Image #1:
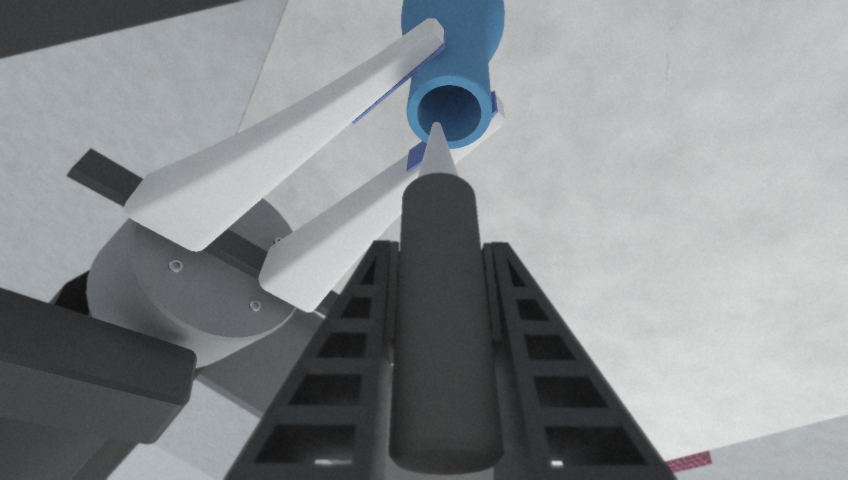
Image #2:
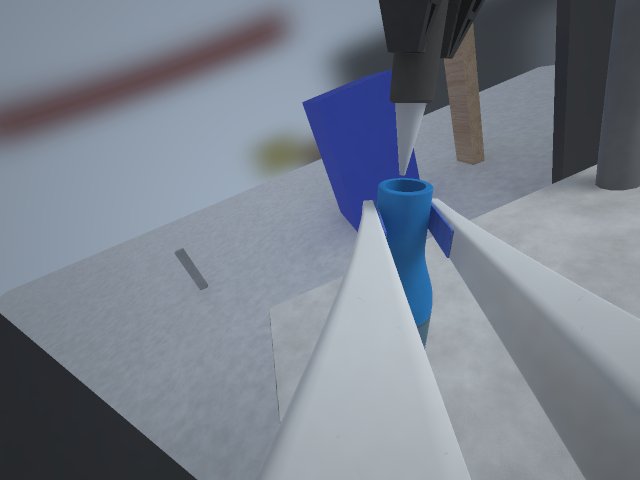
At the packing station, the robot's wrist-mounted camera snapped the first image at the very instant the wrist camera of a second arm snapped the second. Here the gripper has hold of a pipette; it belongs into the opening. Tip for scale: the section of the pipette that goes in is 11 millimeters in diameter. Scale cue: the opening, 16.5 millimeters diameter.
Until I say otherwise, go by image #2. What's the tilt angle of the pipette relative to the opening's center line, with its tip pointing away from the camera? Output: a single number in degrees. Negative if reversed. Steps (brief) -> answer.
If it were straight, the pipette would be seen about 74° from end-on
It's seen about 77° from end-on
Its rear end leans 77 - 74 = 3° farther from the camera, so its tip points closer to the camera
Answer: -3
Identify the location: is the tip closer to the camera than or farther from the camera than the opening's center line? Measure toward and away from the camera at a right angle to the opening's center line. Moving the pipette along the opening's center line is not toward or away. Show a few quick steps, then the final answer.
Image #2: tip at x=402, y=174, opening at x=405, y=185
Image #1: tip at x=436, y=125, opening at x=449, y=114
Let g be the gap along the axis, d the offset away from image #2's camera, and s the offset to the right in image #2
s ≈ -1.5 mm
In image #2 it looks 4.2 mm out along the axis: 0.95 g + 0.3 d = 4.2
In image #1 it looks -3.0 mm across the axis (right is positive): 0.88 d + 0.47 s = -3.0
Solving: g = 5.2 mm, d = -2.6 mm
Answer: closer
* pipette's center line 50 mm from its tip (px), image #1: x=441, y=294
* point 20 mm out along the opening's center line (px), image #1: x=447, y=164
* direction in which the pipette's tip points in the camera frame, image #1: [0.00, -0.76, 0.65]
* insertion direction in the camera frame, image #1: [0.06, -0.75, 0.66]
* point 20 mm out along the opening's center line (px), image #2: x=409, y=134
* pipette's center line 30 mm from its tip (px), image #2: x=412, y=90
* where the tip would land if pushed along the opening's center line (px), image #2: x=401, y=187
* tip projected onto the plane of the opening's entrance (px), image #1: x=437, y=114
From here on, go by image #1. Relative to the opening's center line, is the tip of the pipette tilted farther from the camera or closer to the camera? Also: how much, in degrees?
0°
